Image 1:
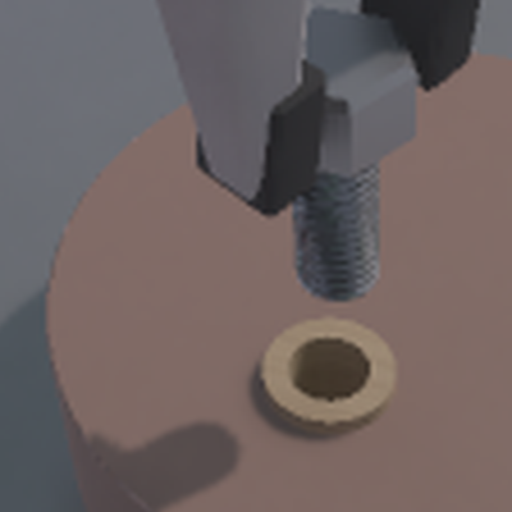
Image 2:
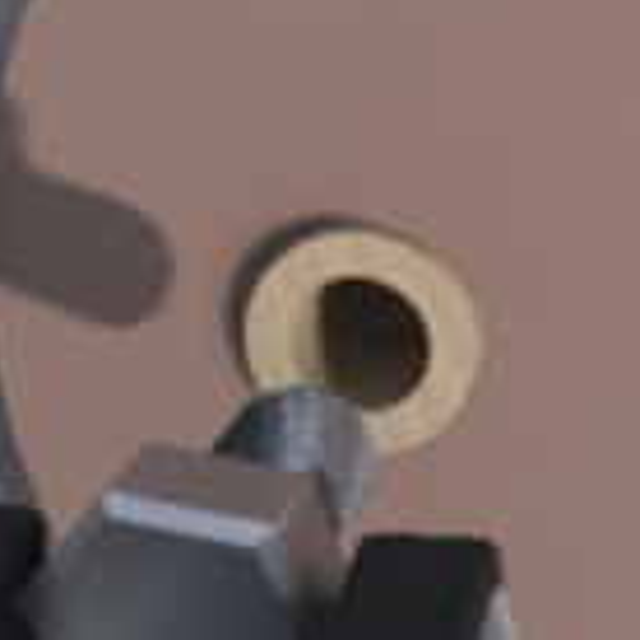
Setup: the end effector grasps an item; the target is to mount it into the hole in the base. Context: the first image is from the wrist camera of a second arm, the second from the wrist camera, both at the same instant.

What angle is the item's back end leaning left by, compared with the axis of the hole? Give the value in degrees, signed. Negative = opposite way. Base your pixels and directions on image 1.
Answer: 0

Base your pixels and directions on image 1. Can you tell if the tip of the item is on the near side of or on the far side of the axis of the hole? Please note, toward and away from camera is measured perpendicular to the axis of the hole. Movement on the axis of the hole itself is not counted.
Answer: near side

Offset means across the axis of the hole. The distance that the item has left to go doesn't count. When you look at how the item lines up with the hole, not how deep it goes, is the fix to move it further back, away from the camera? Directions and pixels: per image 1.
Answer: Yes

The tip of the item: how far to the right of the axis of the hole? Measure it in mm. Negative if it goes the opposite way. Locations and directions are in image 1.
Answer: +1

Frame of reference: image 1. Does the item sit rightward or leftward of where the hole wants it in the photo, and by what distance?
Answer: Rightward, 1 mm

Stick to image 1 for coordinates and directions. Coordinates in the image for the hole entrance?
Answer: (328, 368)

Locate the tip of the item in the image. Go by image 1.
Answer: (337, 273)

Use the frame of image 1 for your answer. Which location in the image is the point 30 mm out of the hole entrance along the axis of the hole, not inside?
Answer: (324, 202)

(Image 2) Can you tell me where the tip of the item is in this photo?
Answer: (304, 452)

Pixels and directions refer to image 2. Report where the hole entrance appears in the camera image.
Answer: (359, 345)

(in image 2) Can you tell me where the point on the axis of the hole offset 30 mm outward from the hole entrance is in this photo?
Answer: (270, 476)

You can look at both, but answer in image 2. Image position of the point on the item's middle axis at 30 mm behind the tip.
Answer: (188, 621)

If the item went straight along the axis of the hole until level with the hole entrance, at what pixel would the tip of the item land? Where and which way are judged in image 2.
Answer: (359, 369)

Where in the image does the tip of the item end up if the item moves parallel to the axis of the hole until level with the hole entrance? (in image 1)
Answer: (339, 376)

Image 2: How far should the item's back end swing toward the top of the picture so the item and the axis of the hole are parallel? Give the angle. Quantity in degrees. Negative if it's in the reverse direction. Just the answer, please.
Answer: 0
